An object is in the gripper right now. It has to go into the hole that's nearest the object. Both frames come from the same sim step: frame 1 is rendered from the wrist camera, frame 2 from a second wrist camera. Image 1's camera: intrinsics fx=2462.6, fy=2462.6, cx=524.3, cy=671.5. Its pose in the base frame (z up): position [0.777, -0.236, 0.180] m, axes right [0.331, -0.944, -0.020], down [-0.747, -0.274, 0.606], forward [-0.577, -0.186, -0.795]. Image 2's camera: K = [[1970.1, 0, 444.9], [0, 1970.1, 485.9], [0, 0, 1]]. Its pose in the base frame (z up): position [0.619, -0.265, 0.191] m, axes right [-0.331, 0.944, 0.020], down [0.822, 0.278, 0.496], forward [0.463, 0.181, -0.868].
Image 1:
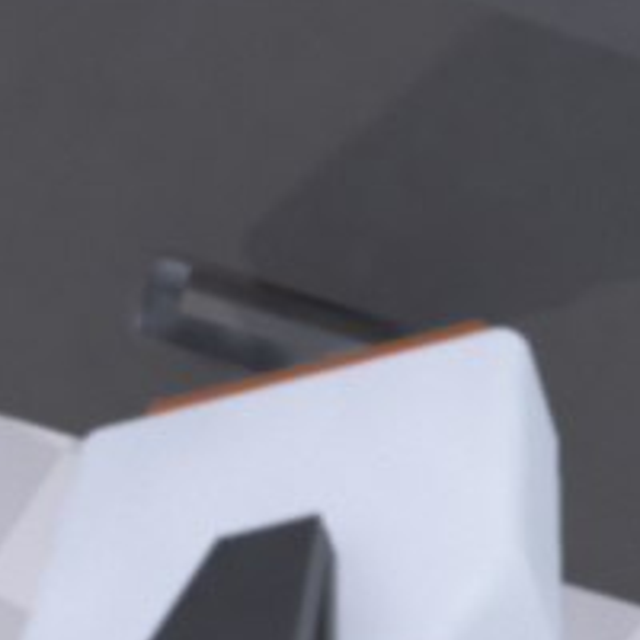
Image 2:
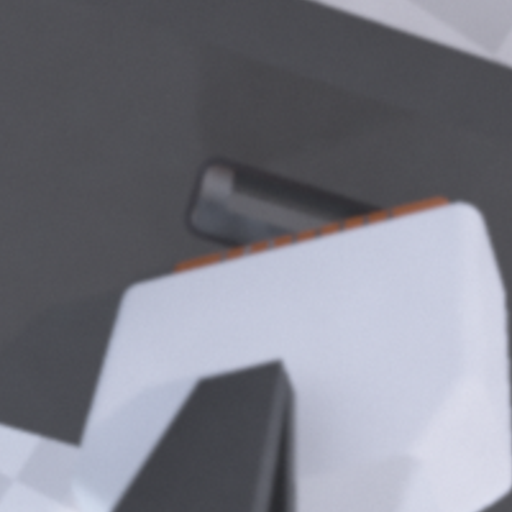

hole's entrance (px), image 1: [314, 347]
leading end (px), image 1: [326, 399]
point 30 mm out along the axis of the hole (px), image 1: [273, 586]
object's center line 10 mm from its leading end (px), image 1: [316, 467]
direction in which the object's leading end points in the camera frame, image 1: [0.00, -0.55, 0.83]
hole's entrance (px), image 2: [335, 237]
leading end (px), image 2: [318, 260]
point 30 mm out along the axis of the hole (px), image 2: [324, 386]
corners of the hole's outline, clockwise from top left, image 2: [209, 162], [480, 248], [456, 310], [189, 227]
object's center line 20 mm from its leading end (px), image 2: [304, 374]
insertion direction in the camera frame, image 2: [-0.02, -0.50, 0.87]
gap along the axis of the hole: 6.3 mm
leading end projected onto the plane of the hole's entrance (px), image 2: [320, 232]
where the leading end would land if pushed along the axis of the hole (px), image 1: [333, 354]
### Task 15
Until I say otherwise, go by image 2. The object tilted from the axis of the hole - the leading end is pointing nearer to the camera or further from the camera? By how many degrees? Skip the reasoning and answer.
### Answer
4 deg nearer
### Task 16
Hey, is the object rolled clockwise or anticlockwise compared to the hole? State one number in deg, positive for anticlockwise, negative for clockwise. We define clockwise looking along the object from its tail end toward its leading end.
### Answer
35
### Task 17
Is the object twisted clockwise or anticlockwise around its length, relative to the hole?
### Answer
anticlockwise
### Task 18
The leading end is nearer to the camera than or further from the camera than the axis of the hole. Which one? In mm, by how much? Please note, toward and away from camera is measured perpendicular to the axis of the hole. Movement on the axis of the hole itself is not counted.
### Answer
0.4 mm nearer
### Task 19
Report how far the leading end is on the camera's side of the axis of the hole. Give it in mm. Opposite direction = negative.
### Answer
0.4
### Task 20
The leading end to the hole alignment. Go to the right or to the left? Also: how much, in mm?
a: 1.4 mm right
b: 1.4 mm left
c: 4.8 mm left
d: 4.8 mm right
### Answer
a
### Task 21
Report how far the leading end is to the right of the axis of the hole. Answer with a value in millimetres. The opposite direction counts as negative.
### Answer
-1.4
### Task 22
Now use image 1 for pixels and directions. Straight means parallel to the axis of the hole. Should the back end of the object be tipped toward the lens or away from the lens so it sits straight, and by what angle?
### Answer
Away from the lens, 4°
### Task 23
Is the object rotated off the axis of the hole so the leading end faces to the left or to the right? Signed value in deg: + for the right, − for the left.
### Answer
0
